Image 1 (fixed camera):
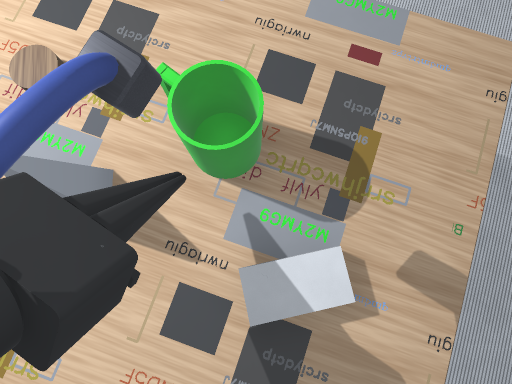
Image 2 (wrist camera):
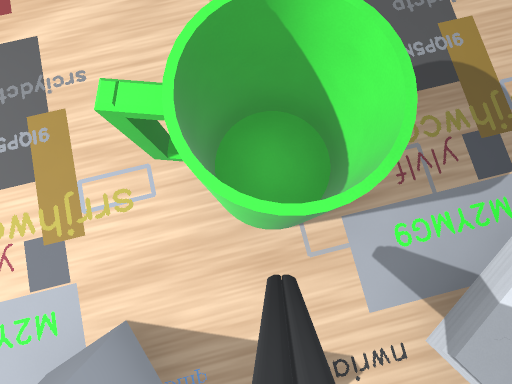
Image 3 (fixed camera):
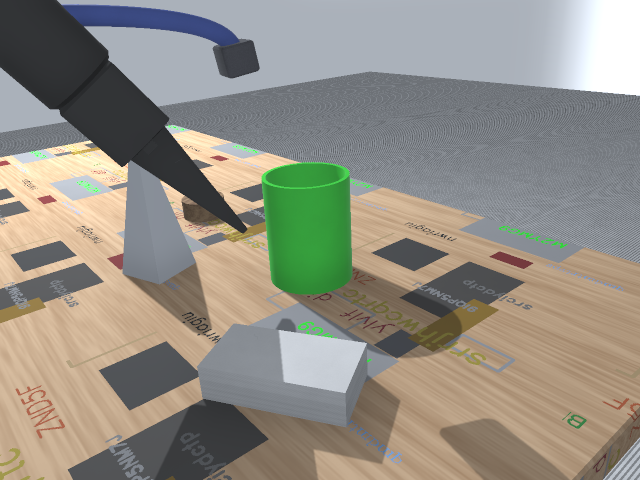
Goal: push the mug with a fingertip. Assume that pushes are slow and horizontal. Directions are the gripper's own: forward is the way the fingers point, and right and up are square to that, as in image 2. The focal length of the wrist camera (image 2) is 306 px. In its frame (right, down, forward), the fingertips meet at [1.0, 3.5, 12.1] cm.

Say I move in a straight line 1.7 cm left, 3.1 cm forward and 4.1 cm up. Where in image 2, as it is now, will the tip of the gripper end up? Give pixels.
[239, 154]

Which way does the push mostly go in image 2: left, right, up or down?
up

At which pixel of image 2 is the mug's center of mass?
[264, 144]

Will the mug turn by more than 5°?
Yes

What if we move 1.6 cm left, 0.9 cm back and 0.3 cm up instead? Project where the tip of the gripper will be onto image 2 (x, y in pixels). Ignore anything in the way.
[238, 290]

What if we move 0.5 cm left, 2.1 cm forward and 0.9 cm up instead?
[266, 228]

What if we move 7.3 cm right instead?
[465, 280]

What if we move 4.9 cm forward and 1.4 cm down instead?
[273, 235]
